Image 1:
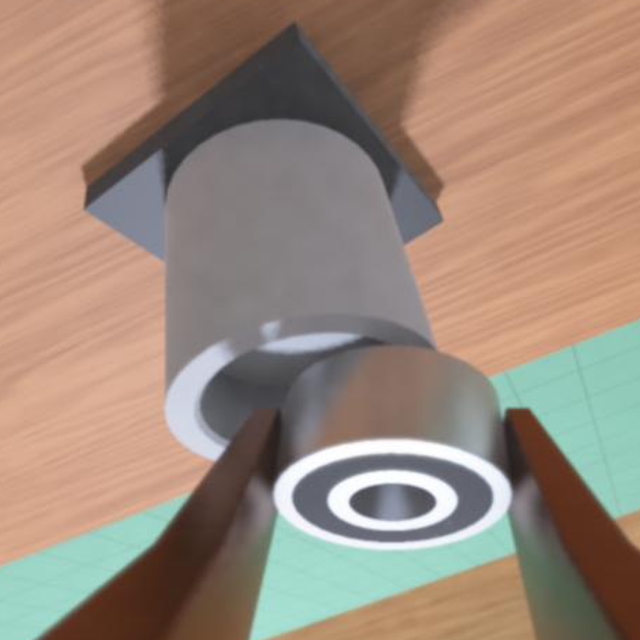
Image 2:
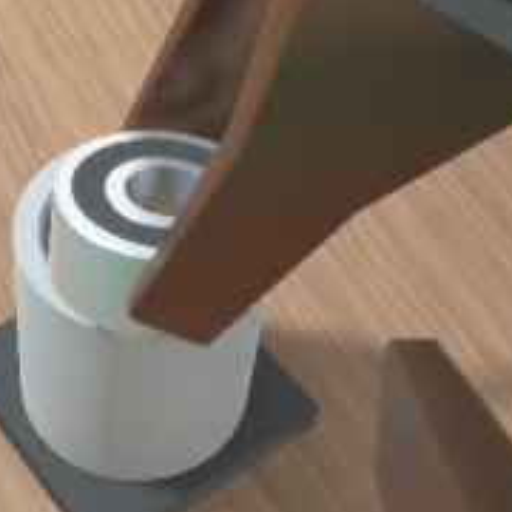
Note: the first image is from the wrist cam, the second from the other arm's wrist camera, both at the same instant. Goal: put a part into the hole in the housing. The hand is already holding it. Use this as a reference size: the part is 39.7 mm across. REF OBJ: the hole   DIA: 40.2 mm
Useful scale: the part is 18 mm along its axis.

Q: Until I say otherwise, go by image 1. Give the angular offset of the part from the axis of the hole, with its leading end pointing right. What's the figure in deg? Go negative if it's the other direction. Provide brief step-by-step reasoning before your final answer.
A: Leading end at x=392, y=414
10 mm back along its center line: x=392, y=462
If it were straight, that would be at x=405, y=462
The difference has a component of 12.2 px left
At about 5.69 px/mm, that's 12.2 / 5.69 = 2.1 mm
Its back end leans asin(2.1 / 10) = 12° that way, so its leading end points right
Answer: 12
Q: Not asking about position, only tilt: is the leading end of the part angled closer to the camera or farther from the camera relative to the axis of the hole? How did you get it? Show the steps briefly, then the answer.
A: If it were straight, the part would be seen about 61° from end-on
It's seen about 56° from end-on
Its back end leans 61 - 56 = 5° closer to the camera, so its leading end points farther from the camera
Answer: Farther
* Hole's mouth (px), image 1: x=311, y=403
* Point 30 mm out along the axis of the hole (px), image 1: x=337, y=562
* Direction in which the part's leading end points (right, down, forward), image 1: [0.00, -0.75, 0.66]
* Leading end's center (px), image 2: x=155, y=268
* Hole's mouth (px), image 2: x=145, y=228
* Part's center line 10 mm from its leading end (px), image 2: x=161, y=225
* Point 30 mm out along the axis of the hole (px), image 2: x=153, y=120
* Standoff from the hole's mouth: 5.8 mm
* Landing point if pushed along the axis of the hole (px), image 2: x=154, y=287
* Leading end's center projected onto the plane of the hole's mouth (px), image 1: x=386, y=388
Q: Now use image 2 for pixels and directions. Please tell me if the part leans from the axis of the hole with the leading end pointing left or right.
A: Left
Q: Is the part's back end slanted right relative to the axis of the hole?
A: Yes
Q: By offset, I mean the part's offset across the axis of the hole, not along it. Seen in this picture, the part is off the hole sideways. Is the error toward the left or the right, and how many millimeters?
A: Toward the right, 2.5 mm
